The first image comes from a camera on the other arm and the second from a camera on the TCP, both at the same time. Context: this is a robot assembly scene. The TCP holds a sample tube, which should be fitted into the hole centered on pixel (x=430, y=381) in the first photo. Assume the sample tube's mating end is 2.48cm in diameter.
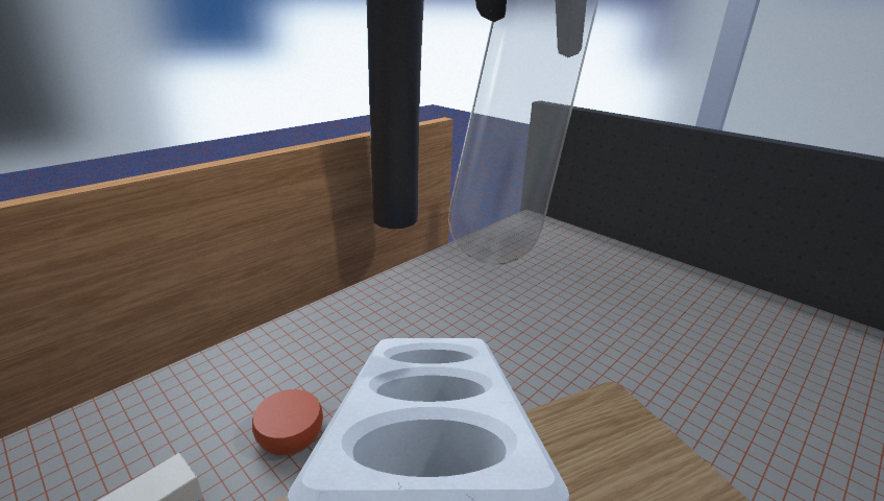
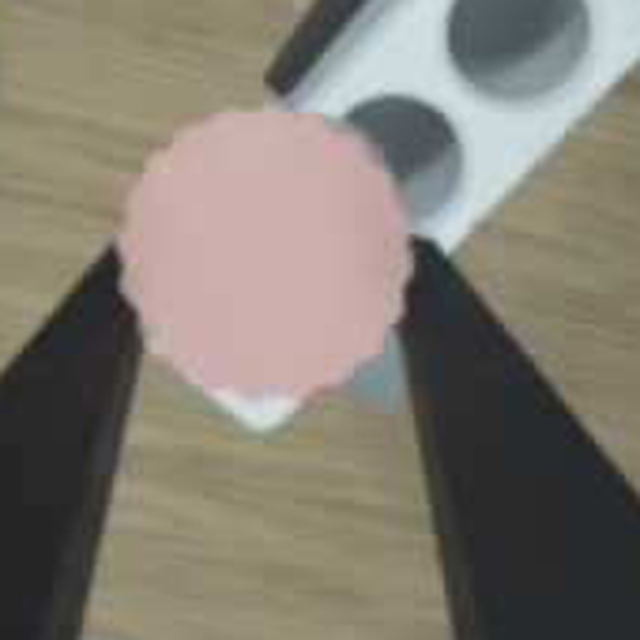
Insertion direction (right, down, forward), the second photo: [0.02, -0.25, 0.97]
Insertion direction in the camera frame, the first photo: [0.01, 1.00, -0.01]
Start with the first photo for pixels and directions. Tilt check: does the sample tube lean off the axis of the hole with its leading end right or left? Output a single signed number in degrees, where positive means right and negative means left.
-13.2
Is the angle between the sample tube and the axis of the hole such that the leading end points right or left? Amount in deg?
13.2° left
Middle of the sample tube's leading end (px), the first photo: (484, 263)
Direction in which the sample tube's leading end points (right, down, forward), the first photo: [-0.22, 0.97, 0.10]
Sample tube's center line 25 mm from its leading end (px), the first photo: (506, 170)
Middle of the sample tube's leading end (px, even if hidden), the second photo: (321, 186)
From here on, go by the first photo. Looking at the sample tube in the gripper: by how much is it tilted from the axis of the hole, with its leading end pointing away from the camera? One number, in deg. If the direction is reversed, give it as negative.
5.5
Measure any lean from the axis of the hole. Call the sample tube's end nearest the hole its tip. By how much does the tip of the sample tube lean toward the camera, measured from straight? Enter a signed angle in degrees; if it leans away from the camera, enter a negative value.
-5.5°
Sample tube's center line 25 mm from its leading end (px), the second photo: (310, 200)
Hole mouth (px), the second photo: (393, 165)
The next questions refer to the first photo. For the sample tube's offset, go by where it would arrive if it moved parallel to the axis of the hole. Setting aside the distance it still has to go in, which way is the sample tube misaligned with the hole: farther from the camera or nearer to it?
Farther
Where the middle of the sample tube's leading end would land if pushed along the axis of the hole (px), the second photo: (317, 138)
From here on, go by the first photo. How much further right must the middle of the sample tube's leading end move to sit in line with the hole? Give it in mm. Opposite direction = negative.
-14
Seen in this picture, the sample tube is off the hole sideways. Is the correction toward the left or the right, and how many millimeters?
Toward the left, 14 mm
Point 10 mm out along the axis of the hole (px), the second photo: (397, 181)
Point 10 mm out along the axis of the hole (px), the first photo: (430, 342)
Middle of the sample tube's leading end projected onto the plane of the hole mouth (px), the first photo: (485, 375)
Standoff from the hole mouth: 30 mm
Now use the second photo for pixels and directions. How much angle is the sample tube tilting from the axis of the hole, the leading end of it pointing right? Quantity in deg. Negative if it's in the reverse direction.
3.1
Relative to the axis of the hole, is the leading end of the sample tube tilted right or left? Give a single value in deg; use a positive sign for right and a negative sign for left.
3.1
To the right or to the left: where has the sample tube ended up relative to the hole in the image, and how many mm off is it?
To the left, 13 mm
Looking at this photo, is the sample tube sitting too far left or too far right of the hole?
It's sitting too far left.
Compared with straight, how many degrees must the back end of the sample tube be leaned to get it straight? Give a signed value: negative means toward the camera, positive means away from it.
+13.9°
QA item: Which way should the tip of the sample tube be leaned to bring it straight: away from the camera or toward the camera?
The tip should be leaned 13.9° toward the camera.
